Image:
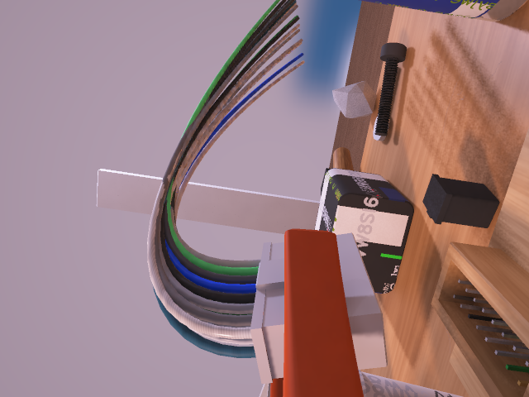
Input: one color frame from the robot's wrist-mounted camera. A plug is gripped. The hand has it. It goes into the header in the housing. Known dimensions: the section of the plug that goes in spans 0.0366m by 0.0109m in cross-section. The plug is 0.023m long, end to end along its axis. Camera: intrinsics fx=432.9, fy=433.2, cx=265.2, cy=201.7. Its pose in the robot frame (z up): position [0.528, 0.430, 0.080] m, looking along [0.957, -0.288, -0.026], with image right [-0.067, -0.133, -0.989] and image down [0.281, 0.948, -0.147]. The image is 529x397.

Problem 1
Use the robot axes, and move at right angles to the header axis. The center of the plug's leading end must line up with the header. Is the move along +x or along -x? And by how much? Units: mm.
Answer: -x, 1.4 mm
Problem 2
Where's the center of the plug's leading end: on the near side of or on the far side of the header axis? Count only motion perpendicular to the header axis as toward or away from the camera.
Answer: Far side
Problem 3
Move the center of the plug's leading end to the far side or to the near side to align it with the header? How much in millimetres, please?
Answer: Near side, 1.8 mm
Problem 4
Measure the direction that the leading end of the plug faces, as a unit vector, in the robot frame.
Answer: [-0.21, -0.24, -0.95]
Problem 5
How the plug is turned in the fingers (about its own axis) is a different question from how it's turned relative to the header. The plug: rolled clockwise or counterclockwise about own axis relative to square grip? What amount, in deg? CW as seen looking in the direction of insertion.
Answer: Counterclockwise, 28°
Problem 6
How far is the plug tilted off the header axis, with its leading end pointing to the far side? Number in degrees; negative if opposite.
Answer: -11
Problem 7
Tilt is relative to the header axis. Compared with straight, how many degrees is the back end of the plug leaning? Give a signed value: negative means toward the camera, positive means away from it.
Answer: +11°
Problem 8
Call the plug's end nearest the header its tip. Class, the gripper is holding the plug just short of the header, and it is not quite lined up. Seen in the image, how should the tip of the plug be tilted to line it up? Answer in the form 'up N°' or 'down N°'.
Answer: down 15°
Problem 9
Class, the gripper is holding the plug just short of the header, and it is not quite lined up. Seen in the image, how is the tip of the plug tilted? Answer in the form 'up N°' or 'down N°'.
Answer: up 15°
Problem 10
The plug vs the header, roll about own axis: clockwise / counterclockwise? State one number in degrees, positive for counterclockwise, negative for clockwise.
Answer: 1
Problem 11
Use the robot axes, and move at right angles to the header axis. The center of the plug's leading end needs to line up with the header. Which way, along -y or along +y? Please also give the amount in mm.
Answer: +y, 4.2 mm
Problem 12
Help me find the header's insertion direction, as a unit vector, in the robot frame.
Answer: [0.00, 0.00, -1.00]
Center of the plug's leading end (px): [367, 288]
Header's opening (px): [477, 323]
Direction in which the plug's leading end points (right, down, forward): [0.98, -0.15, -0.10]
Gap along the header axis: 23.1 mm
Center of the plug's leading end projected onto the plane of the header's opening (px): [473, 303]
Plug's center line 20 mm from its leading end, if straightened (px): [274, 274]
